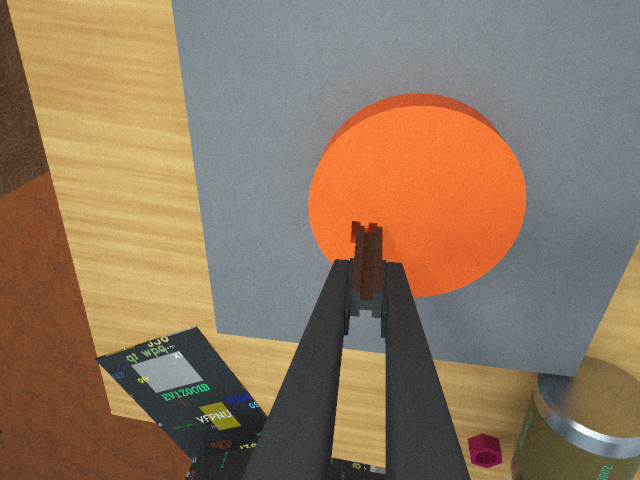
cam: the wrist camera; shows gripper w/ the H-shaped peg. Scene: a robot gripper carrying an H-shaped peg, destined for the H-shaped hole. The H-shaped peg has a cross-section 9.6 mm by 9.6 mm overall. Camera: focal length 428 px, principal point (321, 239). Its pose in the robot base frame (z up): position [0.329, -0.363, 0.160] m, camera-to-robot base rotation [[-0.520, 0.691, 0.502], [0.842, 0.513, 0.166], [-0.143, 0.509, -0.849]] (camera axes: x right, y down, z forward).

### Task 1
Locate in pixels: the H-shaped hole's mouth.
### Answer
(363, 233)

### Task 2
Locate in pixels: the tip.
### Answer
(369, 236)

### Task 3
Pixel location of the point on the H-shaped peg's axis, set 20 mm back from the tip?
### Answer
(367, 266)

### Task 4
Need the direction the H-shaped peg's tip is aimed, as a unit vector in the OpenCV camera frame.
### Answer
[0.12, -0.52, 0.84]

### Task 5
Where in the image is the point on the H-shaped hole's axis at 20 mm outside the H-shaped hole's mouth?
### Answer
(360, 260)

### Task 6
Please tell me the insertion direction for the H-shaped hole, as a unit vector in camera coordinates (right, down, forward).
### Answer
[0.14, -0.51, 0.85]

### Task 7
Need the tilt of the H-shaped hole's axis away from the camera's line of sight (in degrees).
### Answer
30

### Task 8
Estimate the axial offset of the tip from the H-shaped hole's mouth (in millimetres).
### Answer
6.4

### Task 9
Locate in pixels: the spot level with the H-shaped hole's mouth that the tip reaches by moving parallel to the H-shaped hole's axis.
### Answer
(370, 228)

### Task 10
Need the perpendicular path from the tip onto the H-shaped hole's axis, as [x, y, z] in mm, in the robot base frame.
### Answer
[3.1, -0.9, 0.0]

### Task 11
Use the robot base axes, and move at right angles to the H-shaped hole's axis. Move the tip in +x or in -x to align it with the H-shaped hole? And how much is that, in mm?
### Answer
3.1 mm +x

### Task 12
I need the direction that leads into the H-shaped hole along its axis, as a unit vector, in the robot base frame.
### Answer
[0.00, 0.00, -1.00]

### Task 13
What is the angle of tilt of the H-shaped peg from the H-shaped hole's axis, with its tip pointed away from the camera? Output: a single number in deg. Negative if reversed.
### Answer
-1

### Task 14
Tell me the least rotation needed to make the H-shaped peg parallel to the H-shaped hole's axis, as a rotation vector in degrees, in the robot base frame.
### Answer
[2, 0, 0]

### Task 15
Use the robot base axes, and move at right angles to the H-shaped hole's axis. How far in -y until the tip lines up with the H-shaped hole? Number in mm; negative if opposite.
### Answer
0.9

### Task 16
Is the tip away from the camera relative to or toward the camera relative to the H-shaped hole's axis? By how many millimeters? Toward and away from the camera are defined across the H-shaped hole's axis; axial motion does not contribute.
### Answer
2.3 mm toward

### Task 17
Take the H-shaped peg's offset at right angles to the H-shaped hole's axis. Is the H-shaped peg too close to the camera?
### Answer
Yes.

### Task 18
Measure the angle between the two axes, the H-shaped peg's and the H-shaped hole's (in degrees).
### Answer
2

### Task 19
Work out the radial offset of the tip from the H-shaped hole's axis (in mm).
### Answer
3.3
